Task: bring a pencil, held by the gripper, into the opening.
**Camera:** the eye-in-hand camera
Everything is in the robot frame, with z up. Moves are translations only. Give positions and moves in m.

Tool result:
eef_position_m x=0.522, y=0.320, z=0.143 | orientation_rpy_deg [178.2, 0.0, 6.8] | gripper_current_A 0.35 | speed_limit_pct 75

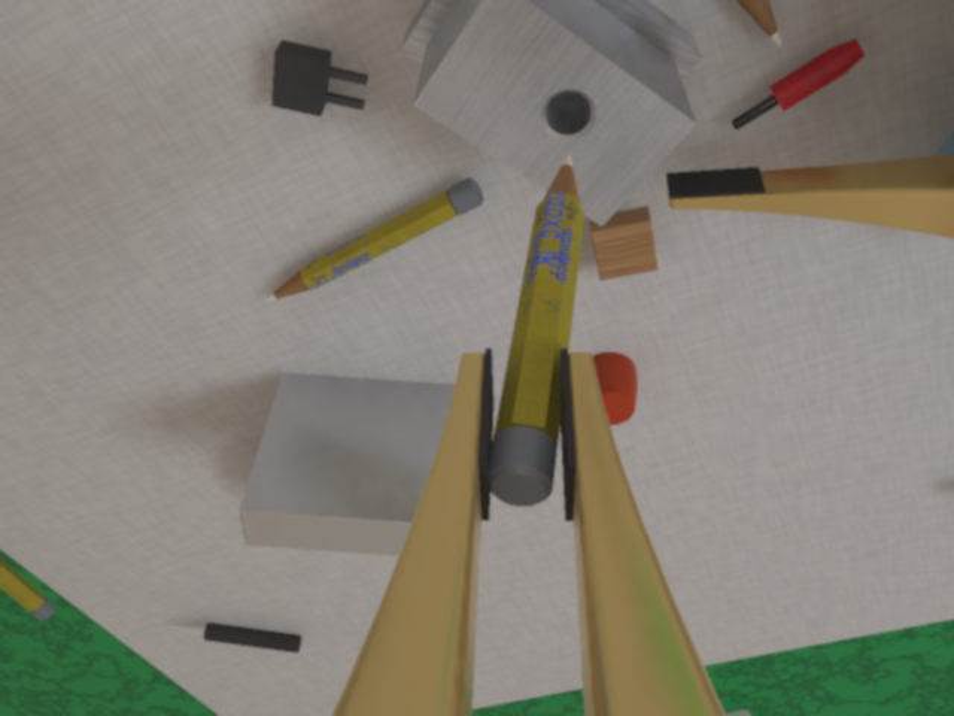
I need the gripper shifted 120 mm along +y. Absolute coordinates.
x=0.522, y=0.440, z=0.143
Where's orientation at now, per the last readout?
[178.2, 0.0, 6.8]
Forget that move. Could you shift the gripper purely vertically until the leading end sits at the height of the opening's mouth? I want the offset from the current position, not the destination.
x=0.000, y=0.000, z=-0.024
